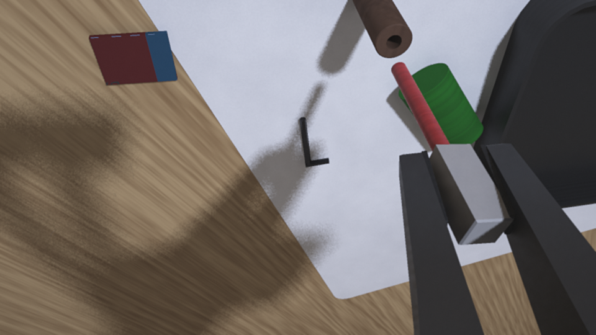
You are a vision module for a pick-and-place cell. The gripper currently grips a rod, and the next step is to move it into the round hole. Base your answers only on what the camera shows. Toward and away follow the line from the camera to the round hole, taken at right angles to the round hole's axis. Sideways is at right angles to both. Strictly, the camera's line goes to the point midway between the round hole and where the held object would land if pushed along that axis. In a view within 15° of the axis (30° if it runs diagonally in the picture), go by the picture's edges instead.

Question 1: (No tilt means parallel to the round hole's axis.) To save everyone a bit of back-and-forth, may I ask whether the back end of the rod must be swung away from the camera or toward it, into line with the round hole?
Toward
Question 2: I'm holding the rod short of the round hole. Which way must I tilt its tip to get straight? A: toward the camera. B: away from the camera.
B
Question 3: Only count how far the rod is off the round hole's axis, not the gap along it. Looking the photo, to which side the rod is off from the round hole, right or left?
Left
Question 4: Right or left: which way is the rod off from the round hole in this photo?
It's off to the left.
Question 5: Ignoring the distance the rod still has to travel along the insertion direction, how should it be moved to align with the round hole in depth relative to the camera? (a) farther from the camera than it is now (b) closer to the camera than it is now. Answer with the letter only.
b
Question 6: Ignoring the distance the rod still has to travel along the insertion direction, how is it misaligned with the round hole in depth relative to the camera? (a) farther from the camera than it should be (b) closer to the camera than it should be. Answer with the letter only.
a
